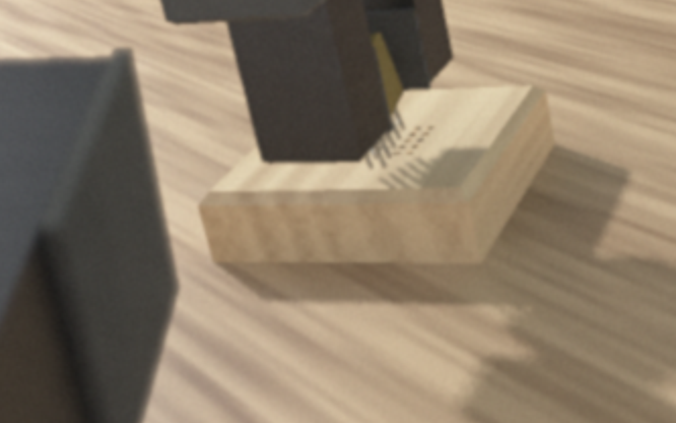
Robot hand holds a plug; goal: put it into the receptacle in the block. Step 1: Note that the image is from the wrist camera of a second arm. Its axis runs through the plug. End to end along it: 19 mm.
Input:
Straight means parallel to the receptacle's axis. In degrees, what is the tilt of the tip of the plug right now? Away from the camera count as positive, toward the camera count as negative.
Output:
+11°

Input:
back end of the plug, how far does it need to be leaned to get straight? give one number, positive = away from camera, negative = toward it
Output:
+11°

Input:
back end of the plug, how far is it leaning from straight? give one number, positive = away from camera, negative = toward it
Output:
-11°

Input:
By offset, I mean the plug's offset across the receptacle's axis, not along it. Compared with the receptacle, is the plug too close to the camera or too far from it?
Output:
Too close

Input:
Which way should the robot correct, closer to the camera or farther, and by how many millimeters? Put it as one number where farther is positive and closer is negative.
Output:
+7 mm

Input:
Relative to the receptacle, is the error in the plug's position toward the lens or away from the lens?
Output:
Toward the lens

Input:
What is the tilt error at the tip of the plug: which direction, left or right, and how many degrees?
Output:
Right, 8°

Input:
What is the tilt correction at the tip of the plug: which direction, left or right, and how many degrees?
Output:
Left, 8°

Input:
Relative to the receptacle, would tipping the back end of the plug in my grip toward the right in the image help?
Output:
Yes

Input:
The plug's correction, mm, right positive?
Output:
5 mm

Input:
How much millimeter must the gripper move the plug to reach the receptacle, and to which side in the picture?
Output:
5 mm to the right
